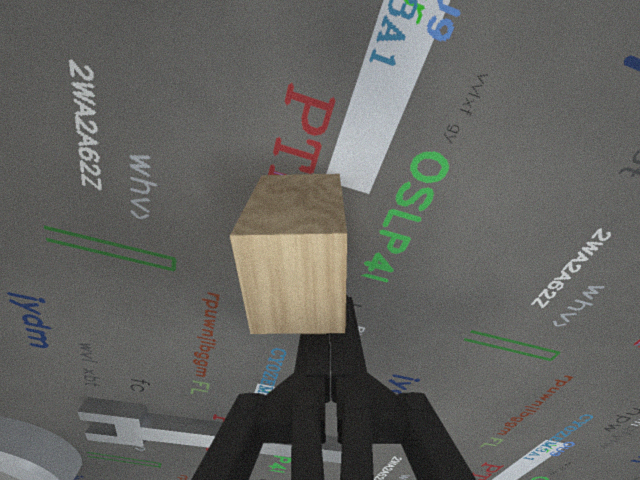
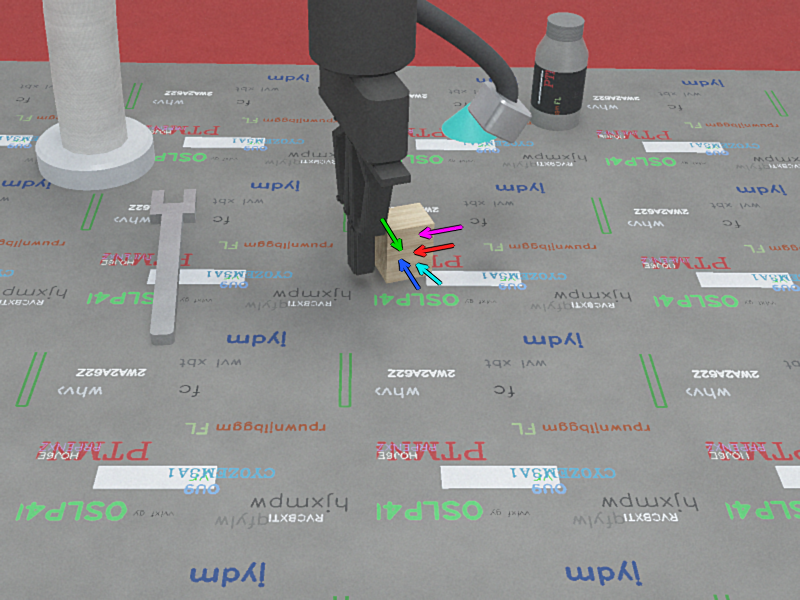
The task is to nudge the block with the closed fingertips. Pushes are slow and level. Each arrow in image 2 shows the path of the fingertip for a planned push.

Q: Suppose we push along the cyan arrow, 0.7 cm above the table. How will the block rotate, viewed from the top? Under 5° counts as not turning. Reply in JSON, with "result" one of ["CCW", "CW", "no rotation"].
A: {"result": "CCW"}
